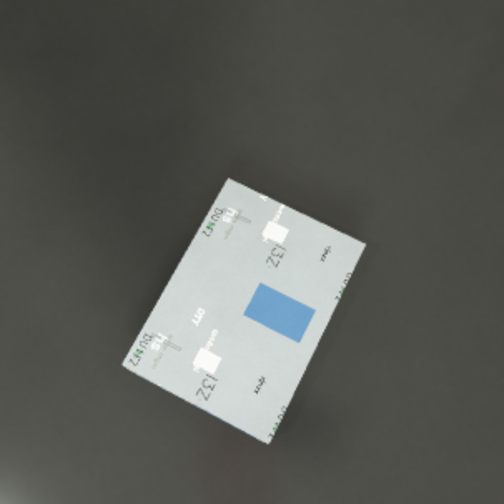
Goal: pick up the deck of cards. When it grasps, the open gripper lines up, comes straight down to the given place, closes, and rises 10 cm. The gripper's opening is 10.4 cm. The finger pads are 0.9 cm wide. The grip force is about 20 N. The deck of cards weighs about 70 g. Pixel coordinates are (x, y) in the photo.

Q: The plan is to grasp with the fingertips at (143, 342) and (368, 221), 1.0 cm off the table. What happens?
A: A finger hits the deck of cards on the way in.
